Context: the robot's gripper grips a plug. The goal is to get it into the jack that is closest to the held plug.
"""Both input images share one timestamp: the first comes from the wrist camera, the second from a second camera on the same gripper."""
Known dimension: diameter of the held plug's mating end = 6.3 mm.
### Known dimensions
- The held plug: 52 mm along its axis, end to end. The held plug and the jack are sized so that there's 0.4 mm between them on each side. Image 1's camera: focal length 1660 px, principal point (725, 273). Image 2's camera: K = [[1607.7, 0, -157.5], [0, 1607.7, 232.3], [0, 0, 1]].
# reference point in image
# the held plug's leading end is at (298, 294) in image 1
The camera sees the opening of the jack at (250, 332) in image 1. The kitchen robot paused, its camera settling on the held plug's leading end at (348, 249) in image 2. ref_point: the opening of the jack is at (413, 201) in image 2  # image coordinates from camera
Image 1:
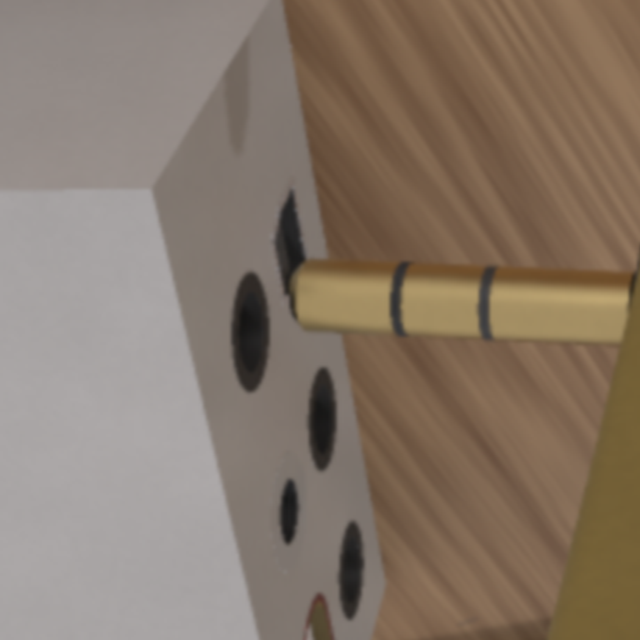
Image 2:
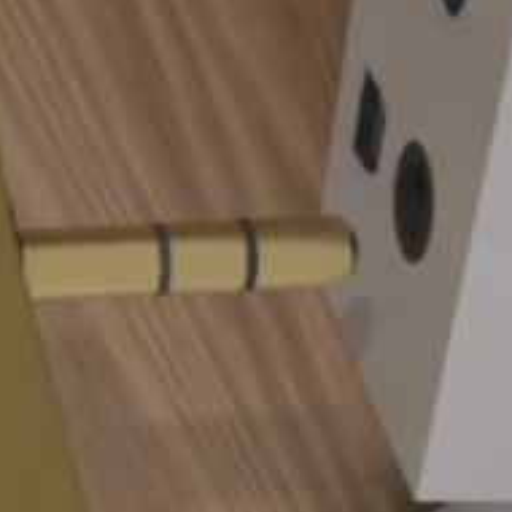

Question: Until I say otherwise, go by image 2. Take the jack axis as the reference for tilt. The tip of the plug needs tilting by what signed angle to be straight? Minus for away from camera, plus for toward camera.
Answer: +4°

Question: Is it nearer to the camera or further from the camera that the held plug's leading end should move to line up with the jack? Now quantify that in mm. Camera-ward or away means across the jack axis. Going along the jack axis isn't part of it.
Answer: 1.7 mm nearer

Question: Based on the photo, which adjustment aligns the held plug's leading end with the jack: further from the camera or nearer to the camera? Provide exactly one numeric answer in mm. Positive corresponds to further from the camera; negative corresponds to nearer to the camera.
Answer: -1.7

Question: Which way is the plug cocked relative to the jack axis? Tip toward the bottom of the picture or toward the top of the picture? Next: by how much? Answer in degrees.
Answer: 2° up

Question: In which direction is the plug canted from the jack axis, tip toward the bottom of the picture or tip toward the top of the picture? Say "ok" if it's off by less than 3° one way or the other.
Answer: ok
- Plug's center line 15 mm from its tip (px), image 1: (469, 302)
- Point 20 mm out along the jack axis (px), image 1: (478, 330)
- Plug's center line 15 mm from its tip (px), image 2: (179, 258)
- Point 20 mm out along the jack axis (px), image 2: (180, 203)
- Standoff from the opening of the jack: 5.1 mm
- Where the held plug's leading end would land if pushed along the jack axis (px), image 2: (407, 249)
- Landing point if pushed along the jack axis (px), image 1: (239, 294)
